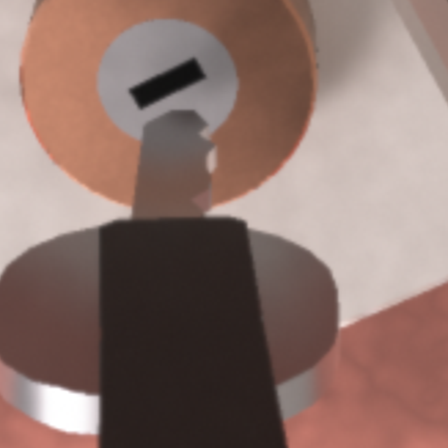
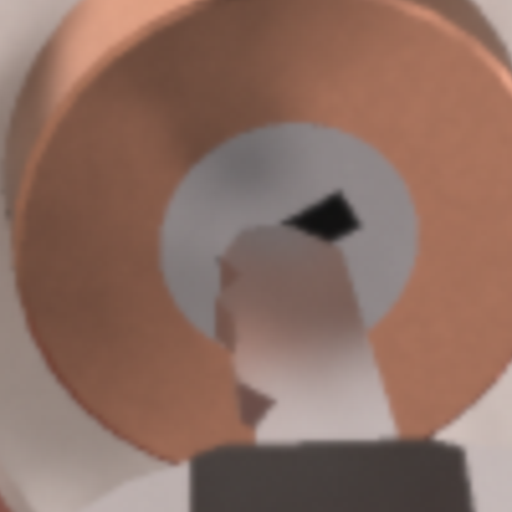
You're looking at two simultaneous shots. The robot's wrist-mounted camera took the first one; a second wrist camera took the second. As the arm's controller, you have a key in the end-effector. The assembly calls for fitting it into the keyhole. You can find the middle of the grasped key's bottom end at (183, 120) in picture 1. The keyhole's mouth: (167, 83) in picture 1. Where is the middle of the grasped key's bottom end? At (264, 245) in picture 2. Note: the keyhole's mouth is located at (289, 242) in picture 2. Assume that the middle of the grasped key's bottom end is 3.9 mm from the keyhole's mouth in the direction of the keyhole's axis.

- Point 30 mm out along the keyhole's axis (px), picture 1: (146, 245)
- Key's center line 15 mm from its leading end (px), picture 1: (176, 197)
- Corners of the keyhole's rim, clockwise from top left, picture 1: (127, 89), (194, 56), (207, 77), (140, 110)
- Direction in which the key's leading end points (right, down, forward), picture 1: [0.08, -0.41, 0.91]
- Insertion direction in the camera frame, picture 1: [0.08, -0.42, 0.90]
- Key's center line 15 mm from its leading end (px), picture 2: (302, 393)
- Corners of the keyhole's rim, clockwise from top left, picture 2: (215, 258), (339, 188), (363, 226), (239, 295)
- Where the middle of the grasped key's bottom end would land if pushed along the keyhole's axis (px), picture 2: (255, 211)
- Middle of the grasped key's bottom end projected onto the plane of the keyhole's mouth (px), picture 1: (185, 101)
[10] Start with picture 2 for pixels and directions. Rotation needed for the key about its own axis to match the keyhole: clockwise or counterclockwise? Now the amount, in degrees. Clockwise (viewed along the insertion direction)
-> Counterclockwise, 28 deg
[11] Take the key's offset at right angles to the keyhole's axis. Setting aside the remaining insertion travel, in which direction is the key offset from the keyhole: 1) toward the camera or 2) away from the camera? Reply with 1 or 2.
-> 1
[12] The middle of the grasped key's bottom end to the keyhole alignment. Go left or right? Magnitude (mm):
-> Right, 1 mm
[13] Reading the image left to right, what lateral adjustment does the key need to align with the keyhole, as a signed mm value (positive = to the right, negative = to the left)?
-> +1 mm
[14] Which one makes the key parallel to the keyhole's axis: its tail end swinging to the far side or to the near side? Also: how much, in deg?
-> Near side, 1 deg
